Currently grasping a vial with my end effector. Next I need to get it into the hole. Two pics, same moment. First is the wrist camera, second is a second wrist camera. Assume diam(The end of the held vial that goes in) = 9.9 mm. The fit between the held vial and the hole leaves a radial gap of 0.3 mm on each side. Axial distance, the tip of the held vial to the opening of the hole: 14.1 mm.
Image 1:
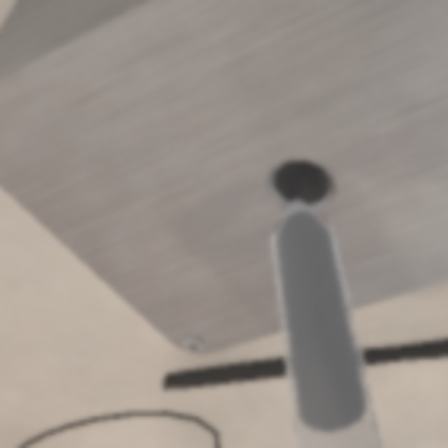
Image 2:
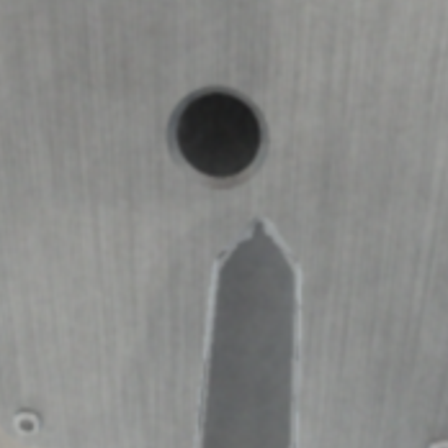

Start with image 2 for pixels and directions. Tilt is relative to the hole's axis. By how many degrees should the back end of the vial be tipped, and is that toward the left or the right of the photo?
4°, toward the left.

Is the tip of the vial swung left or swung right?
It's swung left.

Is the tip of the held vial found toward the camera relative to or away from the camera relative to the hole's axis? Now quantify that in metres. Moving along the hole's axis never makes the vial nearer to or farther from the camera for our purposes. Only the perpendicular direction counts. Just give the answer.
Away, 0.0032 m

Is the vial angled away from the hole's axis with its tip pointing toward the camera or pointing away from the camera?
Toward

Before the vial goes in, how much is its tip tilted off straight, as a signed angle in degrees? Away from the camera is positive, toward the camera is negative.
-13°
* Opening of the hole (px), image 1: (301, 187)
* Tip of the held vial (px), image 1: (297, 207)
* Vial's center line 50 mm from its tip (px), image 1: (338, 439)
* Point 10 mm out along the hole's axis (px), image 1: (296, 224)
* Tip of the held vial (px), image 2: (260, 224)
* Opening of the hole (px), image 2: (217, 139)
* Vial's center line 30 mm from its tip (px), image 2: (247, 419)
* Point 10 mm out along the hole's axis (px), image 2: (209, 170)
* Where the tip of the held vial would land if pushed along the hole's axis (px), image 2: (267, 177)
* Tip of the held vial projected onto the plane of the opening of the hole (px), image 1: (304, 153)
